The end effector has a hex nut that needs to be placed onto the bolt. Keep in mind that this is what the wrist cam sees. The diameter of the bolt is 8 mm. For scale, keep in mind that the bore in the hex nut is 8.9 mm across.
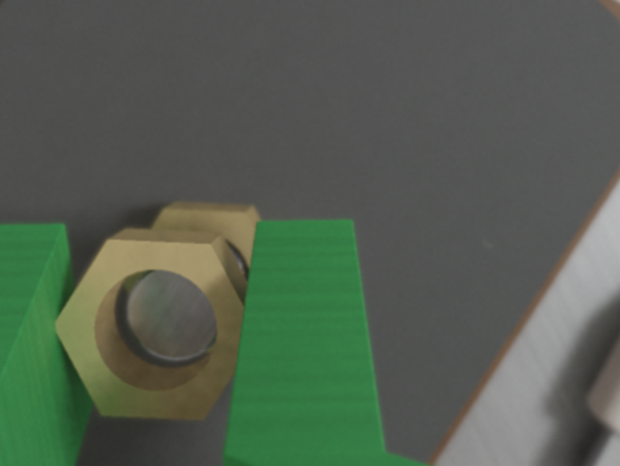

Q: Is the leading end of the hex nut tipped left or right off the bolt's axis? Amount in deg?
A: 0°
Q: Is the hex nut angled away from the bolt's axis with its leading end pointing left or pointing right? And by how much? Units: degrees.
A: 0°
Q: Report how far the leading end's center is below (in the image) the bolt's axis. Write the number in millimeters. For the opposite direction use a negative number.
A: -0.1
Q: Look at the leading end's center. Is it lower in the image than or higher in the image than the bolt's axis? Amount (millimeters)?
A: higher, 0.1 mm
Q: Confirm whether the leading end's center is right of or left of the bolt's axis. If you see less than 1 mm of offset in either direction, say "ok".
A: ok
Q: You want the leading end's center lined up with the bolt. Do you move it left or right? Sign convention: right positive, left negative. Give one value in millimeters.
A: 0.3
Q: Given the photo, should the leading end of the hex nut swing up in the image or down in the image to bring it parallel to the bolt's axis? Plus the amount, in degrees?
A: 0°
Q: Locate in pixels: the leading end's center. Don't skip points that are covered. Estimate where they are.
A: (171, 311)
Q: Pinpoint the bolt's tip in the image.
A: (175, 312)
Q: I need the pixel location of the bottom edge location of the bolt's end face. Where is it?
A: (175, 360)
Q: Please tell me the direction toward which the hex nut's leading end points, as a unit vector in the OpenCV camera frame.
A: [0.00, -0.05, 1.00]
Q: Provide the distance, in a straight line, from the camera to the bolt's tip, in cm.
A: 9.4 cm
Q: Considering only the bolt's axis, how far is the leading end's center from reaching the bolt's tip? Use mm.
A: Unclear from nearly end-on: probably 0 to 9 mm. A look from the side would help.
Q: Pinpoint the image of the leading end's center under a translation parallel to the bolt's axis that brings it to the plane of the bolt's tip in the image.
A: (171, 311)
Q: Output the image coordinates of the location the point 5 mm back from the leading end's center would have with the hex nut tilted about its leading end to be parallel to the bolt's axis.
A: (159, 324)
